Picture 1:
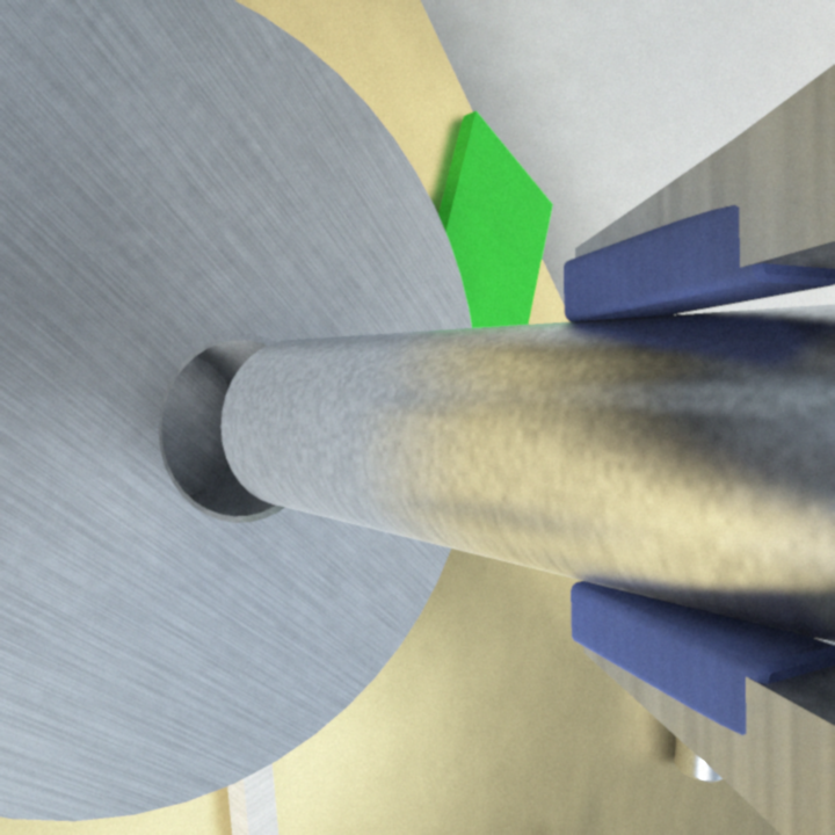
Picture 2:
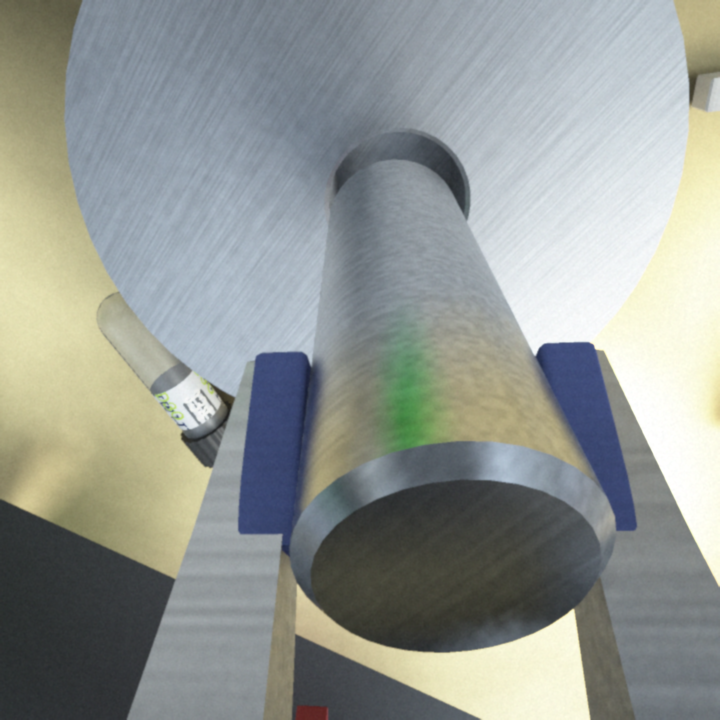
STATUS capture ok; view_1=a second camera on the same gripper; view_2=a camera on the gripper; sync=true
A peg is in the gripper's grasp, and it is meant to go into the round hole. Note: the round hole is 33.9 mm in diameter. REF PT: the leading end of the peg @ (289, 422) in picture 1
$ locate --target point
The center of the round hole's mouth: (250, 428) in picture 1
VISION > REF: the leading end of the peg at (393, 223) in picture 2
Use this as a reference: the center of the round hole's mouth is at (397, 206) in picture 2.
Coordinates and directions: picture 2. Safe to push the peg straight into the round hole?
No. Tilt the peg's rear end 2 degrees to the left, pivoting on its tip. Then slide it straight in.
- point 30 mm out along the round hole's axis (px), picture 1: (356, 432)
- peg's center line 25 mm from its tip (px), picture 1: (389, 431)
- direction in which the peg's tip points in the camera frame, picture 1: [-0.74, -0.05, 0.67]
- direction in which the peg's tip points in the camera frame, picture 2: [-0.01, -0.56, 0.83]
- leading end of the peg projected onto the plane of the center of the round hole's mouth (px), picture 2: (391, 206)
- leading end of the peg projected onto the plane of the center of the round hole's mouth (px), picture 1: (250, 421)
